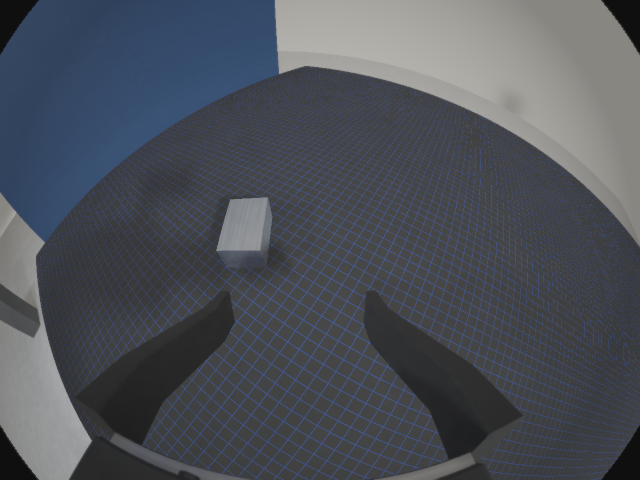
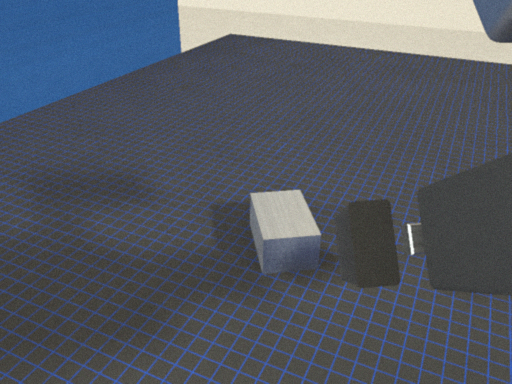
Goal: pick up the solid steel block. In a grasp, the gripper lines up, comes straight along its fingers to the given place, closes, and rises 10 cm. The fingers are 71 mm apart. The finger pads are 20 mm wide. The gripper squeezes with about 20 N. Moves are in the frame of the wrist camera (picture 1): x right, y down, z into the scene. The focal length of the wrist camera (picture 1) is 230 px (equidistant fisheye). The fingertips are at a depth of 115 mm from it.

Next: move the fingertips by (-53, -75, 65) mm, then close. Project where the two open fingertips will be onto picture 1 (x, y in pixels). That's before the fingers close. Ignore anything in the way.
(204, 195) and (283, 190)

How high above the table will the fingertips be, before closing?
48 mm

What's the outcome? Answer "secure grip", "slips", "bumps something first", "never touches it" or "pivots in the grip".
never touches it
